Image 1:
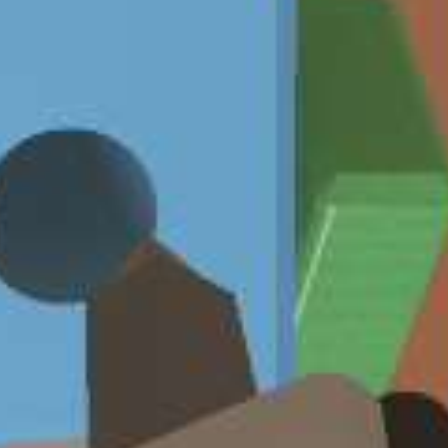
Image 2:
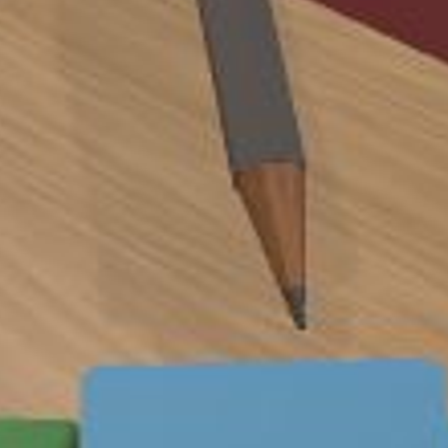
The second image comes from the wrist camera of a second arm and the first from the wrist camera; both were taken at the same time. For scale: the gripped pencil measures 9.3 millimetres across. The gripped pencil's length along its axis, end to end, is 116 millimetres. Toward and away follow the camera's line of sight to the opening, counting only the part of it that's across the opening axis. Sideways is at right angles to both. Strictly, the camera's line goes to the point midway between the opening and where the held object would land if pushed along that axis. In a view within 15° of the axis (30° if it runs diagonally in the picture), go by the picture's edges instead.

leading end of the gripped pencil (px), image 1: (149, 243)
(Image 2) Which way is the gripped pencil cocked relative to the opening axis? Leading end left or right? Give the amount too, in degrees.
right, 8°
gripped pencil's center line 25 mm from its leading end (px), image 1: (165, 377)
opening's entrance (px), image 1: (67, 216)
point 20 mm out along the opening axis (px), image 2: (258, 221)
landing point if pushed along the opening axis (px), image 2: (305, 396)
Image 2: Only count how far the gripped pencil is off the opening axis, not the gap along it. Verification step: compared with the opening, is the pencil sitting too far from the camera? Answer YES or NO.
YES
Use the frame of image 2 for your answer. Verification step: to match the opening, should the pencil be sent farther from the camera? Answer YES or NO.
NO
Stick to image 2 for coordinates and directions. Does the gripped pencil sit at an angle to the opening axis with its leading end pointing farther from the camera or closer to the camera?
closer
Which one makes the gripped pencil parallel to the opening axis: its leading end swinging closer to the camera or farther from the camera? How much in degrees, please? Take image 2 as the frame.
farther, 3°
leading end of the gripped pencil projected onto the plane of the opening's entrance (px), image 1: (130, 204)
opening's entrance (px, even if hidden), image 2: (267, 396)
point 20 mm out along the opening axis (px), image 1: (112, 330)
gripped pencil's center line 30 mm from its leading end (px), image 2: (251, 91)
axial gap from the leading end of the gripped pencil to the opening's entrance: 7.6 mm
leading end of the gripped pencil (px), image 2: (301, 329)
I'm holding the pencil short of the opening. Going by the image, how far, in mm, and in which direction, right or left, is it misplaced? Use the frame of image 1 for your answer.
4.1 mm, right
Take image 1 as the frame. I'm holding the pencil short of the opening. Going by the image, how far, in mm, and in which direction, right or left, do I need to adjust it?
4.1 mm, left
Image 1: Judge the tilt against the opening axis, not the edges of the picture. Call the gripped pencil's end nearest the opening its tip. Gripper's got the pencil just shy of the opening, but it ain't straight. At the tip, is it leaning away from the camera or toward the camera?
Away
